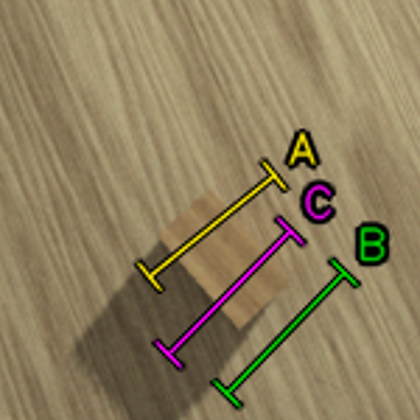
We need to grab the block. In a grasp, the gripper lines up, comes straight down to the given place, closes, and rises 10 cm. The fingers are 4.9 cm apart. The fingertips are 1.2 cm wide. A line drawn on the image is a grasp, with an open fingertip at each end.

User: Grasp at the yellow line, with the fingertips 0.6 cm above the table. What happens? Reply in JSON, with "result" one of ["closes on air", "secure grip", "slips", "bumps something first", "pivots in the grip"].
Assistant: {"result": "secure grip"}
